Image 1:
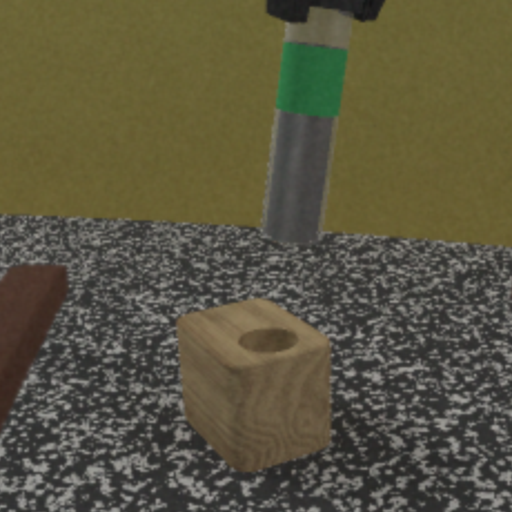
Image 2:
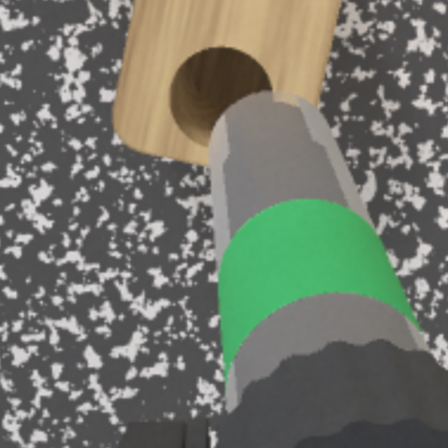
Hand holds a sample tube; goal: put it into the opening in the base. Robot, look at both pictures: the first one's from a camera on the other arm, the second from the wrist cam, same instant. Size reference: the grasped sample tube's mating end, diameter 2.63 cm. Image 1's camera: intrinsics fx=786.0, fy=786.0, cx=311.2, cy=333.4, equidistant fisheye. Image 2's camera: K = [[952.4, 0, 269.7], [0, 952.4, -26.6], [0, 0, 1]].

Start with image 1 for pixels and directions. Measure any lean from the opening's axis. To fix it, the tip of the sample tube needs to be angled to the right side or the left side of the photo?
It needs to be angled to the right side.
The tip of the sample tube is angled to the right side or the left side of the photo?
It is angled to the left side.
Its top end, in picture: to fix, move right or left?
left
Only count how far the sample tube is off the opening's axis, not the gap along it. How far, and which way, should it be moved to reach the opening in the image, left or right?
11.0 mm left
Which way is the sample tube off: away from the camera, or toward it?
away
